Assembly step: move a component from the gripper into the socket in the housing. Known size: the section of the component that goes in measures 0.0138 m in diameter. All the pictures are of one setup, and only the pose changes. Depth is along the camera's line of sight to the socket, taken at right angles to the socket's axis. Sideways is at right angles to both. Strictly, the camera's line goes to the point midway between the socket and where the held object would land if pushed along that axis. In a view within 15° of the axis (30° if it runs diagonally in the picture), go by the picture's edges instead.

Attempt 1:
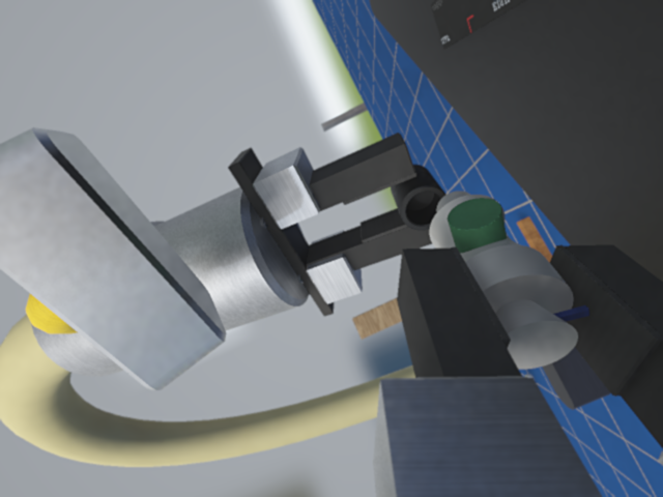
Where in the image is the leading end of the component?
[455, 206]
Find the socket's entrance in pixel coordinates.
[424, 209]
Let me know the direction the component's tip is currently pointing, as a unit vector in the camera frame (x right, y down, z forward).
[0.01, -0.60, 0.80]
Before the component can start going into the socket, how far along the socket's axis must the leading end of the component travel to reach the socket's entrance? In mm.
2.8 mm

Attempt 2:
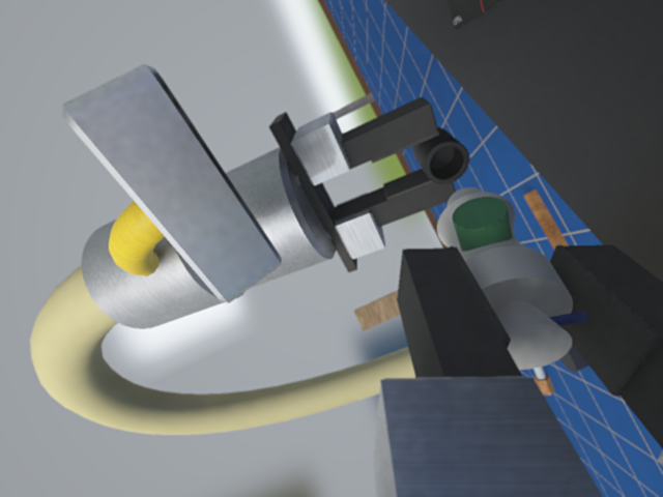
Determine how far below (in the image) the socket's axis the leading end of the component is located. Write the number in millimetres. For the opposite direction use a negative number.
6.0
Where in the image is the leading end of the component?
[466, 202]
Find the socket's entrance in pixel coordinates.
[447, 163]
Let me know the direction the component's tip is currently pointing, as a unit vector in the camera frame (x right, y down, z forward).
[0.09, -0.63, 0.77]
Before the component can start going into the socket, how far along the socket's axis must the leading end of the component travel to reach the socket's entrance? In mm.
26.8 mm

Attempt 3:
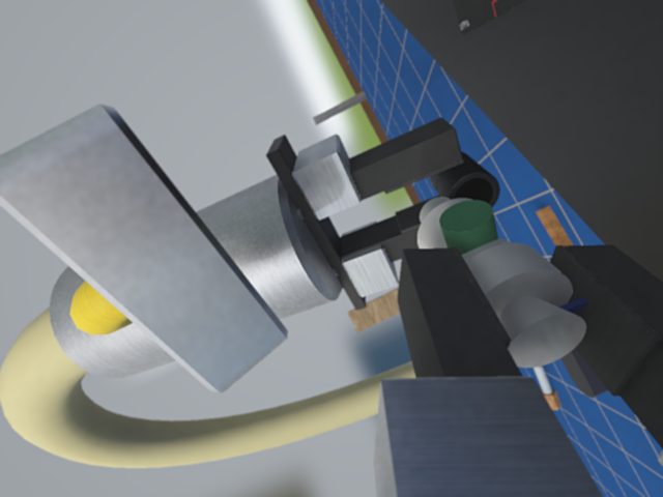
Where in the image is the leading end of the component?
[436, 212]
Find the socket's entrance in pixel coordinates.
[474, 196]
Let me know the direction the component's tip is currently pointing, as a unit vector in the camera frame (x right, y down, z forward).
[-0.13, -0.55, 0.83]
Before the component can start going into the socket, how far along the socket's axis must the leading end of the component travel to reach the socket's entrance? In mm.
0.8 mm
